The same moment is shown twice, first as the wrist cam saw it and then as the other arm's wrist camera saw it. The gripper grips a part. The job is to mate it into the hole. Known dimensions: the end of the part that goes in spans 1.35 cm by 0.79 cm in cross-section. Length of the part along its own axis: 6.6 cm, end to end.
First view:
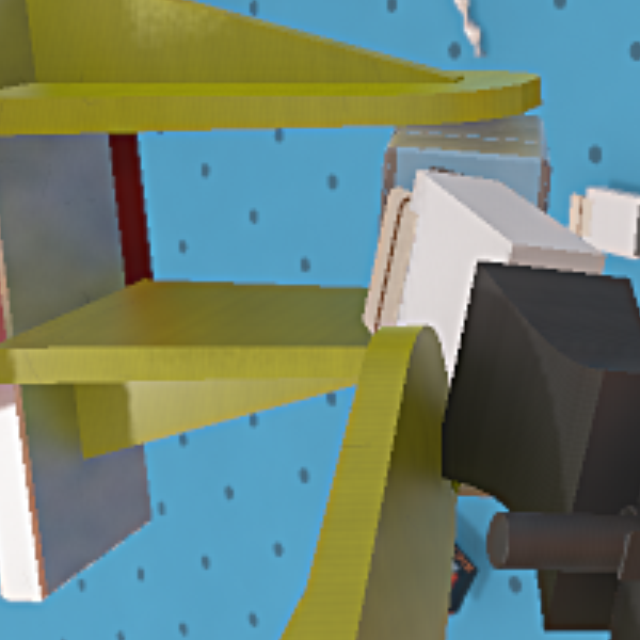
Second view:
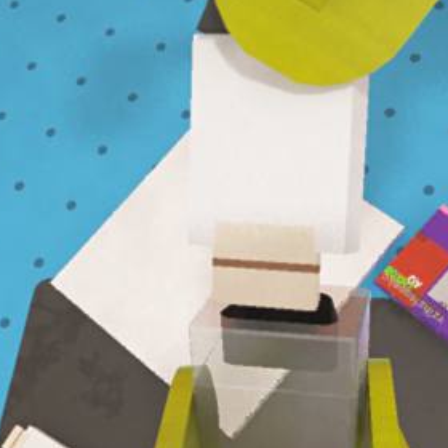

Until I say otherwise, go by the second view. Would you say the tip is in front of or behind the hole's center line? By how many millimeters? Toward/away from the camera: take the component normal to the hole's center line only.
In front, 4 mm

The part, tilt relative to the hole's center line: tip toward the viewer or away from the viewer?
Toward

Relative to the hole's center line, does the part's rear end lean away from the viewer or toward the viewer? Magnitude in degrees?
Away, 19°

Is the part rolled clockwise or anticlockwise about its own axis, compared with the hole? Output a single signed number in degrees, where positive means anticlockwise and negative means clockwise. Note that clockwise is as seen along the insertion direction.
-8

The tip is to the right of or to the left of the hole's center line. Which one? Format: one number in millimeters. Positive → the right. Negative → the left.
-1

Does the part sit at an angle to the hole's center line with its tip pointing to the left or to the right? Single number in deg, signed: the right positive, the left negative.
-4

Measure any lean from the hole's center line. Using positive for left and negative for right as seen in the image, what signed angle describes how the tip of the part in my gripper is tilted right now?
4°
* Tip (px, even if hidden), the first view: (414, 260)
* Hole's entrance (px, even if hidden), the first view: (460, 262)
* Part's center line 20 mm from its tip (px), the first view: (483, 327)
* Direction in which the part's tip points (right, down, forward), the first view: [-0.43, -0.24, 0.87]
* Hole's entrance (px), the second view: (283, 305)
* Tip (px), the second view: (272, 303)
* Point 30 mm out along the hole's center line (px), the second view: (278, 66)
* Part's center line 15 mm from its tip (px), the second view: (277, 181)
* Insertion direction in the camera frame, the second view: [-0.01, 0.90, 0.43]
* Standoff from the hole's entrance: 2 mm
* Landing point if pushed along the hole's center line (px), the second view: (272, 319)
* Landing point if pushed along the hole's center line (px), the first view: (416, 253)
